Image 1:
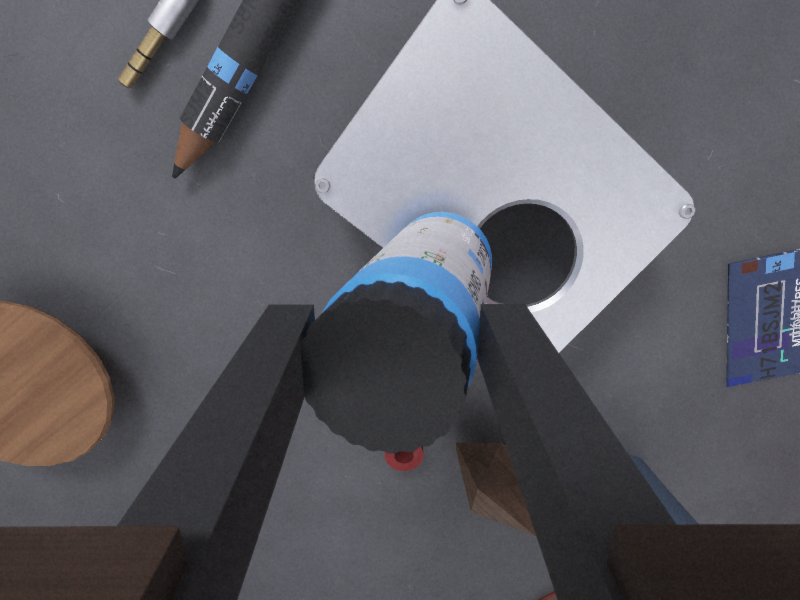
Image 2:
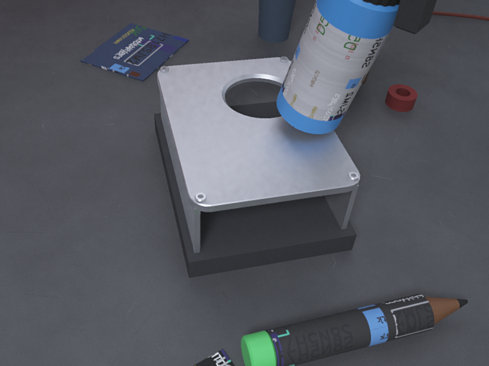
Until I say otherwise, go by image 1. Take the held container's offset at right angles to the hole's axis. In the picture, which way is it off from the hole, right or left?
left
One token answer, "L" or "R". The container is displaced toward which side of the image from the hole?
L
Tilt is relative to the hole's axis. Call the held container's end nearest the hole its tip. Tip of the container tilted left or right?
Right
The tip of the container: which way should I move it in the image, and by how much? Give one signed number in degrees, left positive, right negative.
13°
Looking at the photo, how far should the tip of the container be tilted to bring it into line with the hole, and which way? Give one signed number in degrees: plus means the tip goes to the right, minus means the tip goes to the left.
-13°
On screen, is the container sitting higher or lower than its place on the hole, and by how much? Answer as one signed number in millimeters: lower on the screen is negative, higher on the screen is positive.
+1 mm
